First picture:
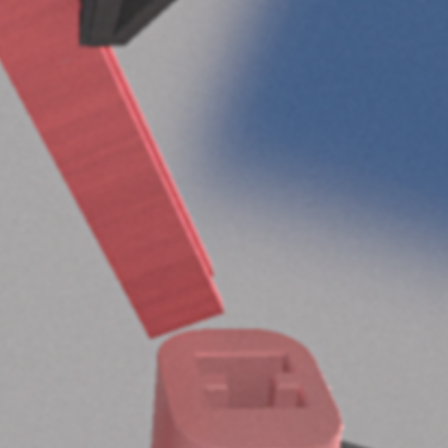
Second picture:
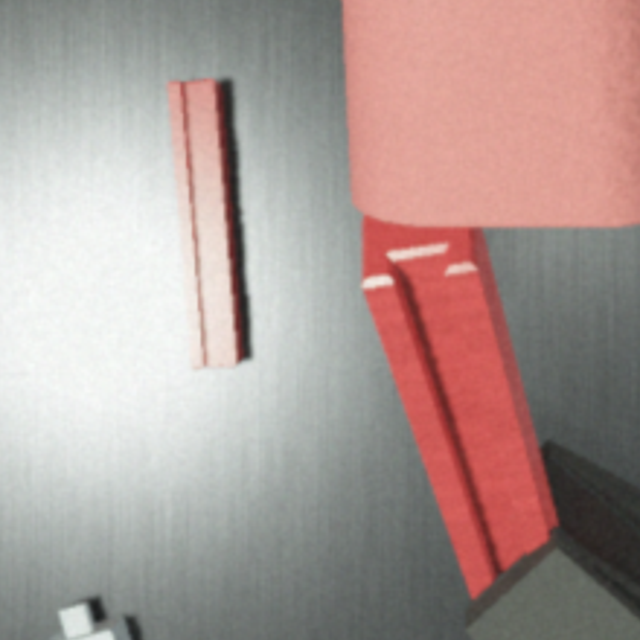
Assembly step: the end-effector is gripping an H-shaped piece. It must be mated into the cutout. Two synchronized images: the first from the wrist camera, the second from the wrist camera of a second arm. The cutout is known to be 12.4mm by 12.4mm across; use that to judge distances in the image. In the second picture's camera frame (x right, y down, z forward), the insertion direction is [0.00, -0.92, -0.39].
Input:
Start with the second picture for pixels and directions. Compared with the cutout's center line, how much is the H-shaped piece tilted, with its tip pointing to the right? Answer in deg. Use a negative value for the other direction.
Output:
-10
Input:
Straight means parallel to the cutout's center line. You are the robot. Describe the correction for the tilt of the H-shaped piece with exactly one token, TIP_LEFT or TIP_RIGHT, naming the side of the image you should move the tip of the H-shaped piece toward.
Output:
TIP_RIGHT
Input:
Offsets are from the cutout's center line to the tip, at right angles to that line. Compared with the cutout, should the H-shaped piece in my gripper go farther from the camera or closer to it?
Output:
It should go closer to the camera.
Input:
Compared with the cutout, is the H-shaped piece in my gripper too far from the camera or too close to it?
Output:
It's too far from the camera.
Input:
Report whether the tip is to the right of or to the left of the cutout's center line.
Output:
Left
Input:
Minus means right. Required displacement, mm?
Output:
-8.0 mm
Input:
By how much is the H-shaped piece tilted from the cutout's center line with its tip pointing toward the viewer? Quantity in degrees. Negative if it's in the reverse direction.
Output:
25
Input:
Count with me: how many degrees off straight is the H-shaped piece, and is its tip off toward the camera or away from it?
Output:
25 degrees, toward the camera.
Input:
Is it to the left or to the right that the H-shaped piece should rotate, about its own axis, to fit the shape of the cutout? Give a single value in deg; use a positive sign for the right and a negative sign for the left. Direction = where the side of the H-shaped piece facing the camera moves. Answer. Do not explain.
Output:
-1
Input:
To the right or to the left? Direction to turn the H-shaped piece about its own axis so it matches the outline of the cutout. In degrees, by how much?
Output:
1° left
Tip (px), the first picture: [182, 303]
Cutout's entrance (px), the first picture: [250, 378]
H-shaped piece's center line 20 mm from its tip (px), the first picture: [130, 199]
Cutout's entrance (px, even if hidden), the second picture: [503, 189]
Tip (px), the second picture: [417, 233]
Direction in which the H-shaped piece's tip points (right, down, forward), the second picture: [-0.16, -0.66, -0.74]
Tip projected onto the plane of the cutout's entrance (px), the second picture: [415, 160]
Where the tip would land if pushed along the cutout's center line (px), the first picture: [178, 346]
